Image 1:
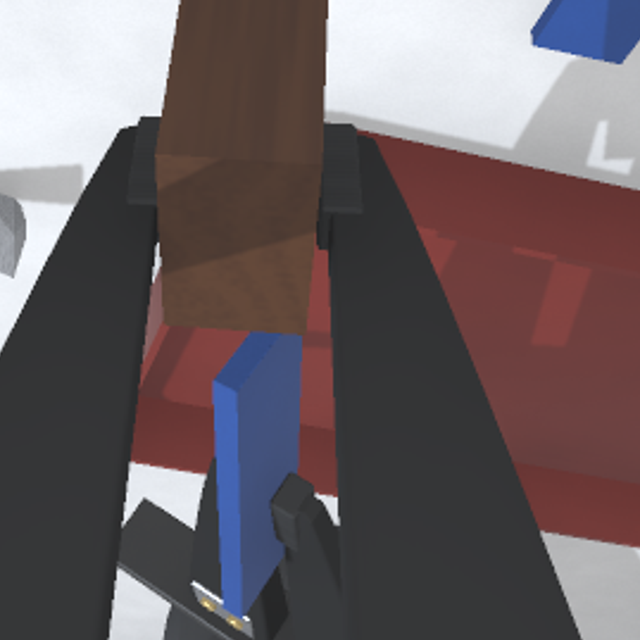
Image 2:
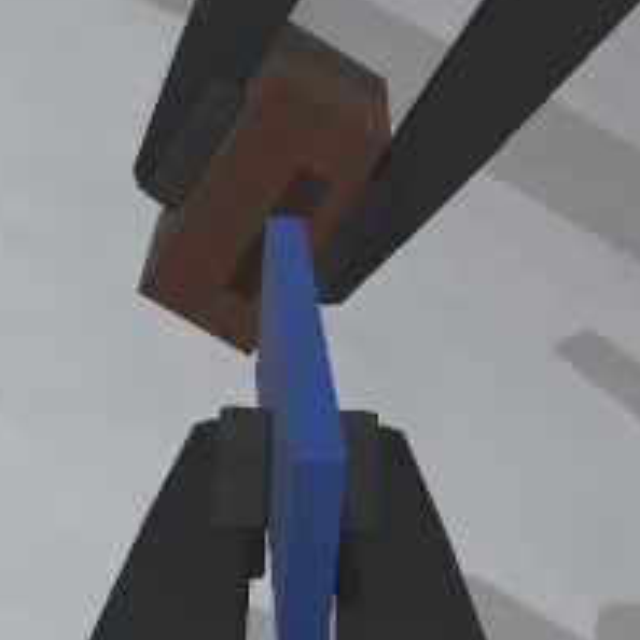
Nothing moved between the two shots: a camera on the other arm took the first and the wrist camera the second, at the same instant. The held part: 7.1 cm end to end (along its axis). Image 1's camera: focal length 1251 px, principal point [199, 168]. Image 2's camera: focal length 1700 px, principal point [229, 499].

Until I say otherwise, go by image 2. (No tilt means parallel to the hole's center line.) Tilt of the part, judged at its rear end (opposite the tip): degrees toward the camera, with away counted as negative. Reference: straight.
3°
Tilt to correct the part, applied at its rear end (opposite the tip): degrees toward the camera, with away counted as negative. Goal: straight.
-3°
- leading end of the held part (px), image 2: [278, 296]
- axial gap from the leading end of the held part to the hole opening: 27 mm
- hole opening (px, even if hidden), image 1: [265, 221]
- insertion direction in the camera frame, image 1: [-0.01, -0.68, -0.74]
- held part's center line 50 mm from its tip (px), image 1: [259, 514]
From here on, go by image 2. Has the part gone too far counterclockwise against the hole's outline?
Yes
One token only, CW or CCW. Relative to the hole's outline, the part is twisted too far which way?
CCW
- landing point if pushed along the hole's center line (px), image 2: [283, 225]
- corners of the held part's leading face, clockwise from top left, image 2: [266, 215], [302, 217], [289, 374], [255, 372]
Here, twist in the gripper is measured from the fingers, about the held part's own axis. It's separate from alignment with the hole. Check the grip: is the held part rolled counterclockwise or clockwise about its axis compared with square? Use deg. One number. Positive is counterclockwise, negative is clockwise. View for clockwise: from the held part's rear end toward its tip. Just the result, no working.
-2
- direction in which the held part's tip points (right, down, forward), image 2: [-0.01, -0.43, 0.90]
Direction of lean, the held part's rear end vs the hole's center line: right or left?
right
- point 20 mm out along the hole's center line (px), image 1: [261, 305]
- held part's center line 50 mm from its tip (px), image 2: [299, 463]
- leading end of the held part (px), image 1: [259, 340]
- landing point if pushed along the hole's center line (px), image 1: [264, 231]
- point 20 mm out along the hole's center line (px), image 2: [272, 289]
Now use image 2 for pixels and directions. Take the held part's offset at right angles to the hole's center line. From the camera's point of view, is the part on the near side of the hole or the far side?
The near side.
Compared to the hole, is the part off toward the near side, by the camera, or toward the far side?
Toward the near side, 2 mm.
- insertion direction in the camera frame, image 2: [0.05, -0.47, 0.88]
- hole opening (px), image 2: [276, 236]
